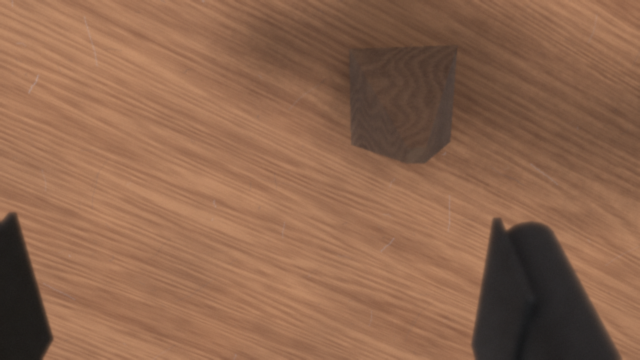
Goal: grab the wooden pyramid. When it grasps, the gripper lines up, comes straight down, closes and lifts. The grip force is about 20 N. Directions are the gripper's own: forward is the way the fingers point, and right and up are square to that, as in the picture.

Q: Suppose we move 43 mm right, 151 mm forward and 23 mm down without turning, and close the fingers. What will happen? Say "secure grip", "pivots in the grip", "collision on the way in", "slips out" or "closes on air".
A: closes on air
